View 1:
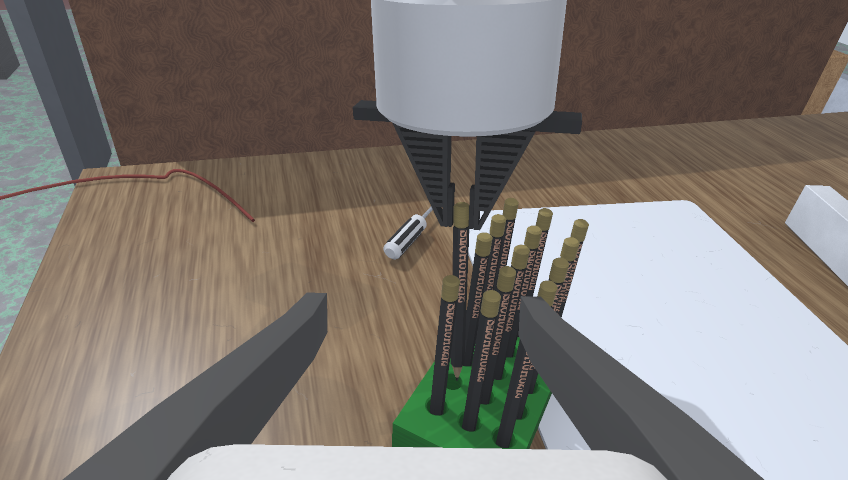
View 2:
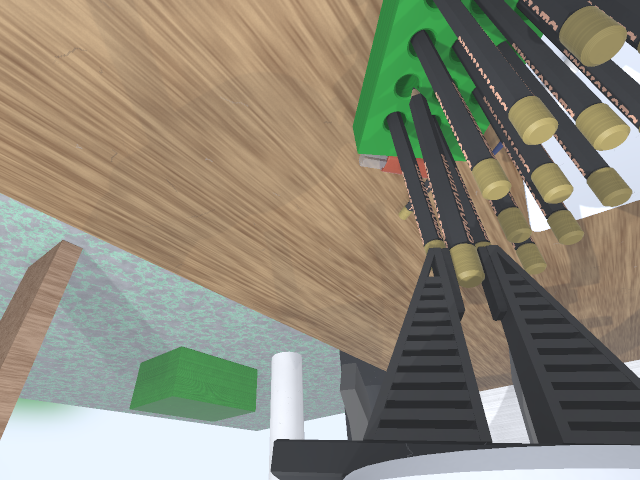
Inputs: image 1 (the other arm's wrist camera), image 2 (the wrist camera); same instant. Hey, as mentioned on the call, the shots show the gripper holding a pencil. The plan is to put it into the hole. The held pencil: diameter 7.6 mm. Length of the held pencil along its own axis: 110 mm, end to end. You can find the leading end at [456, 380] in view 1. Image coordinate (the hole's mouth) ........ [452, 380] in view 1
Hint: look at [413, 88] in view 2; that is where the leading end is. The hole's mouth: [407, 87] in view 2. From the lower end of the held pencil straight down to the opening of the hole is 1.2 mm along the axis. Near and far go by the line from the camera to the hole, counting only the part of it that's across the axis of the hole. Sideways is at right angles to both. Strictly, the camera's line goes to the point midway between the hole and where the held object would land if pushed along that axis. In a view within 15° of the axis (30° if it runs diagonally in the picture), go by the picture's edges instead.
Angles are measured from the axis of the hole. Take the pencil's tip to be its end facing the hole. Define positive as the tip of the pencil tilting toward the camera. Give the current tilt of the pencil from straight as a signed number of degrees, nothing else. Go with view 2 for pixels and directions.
-6

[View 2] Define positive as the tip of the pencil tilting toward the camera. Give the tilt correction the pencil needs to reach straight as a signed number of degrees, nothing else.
6

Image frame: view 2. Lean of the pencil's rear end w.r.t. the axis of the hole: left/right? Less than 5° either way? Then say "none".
none

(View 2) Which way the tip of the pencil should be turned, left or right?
It should be turned to the left.

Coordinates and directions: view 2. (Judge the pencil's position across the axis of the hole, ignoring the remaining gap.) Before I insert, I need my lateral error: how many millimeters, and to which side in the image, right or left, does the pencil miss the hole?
2.2 mm, right

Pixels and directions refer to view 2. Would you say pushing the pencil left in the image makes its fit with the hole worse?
No

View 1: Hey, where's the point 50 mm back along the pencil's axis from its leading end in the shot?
[459, 309]

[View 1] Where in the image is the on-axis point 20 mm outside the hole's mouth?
[455, 356]

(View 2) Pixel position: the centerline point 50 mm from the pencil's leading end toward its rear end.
[431, 149]

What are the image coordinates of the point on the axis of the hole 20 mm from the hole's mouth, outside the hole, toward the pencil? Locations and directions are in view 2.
[417, 111]

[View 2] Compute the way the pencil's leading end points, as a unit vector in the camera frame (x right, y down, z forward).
[0.04, -0.75, 0.66]

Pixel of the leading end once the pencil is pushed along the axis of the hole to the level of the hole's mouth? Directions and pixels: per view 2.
[413, 86]

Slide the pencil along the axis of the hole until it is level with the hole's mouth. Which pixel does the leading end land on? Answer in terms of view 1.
[456, 381]

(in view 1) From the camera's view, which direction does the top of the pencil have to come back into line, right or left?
Right

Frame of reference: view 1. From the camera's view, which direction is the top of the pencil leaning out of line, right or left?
Left
